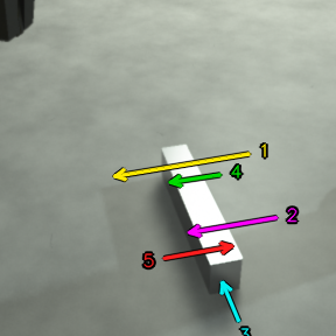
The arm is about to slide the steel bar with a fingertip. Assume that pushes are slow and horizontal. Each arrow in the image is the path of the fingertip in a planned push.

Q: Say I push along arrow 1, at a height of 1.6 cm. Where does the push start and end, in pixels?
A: From (248, 154) to (115, 176)

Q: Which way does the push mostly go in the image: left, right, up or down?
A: left

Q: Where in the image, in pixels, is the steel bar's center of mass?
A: (196, 211)

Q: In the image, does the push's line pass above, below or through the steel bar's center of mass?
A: Above it

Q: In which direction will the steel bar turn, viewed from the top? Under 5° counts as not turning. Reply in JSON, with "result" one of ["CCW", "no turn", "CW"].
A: {"result": "CCW"}
